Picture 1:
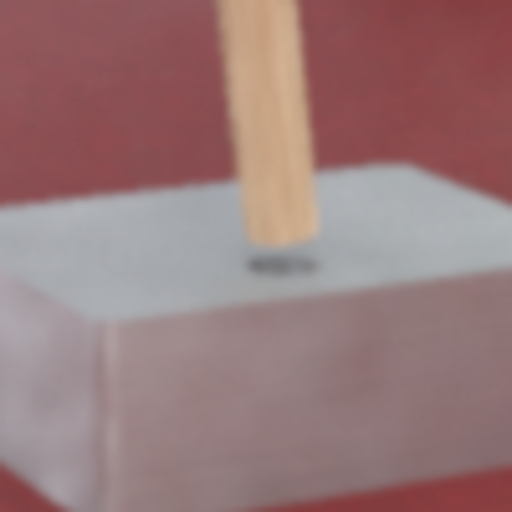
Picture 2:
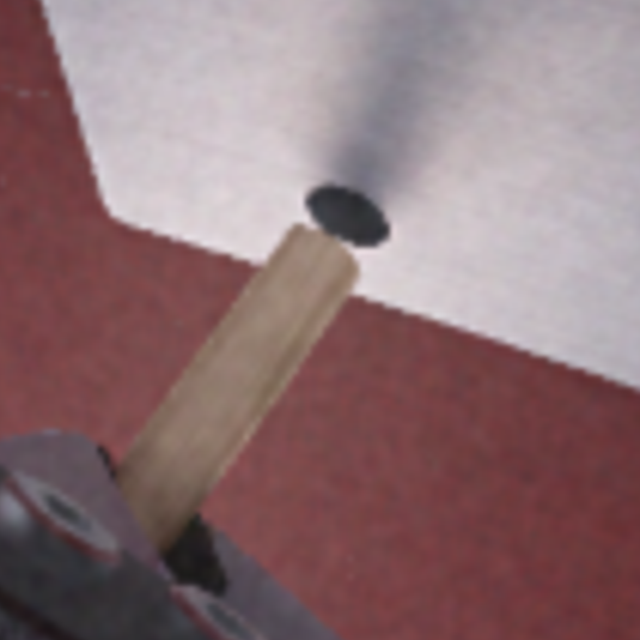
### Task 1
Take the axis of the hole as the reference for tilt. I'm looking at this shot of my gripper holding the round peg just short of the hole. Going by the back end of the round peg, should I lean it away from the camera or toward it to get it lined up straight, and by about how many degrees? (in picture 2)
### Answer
Toward the camera, 8°
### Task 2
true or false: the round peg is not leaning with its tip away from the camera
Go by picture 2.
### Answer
true
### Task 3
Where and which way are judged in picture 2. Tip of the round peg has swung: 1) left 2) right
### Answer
2
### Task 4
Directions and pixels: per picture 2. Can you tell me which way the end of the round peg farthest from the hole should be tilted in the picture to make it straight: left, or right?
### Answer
Right
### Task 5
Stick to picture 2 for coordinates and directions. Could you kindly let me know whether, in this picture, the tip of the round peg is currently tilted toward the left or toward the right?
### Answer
The tip is tilted toward the right.
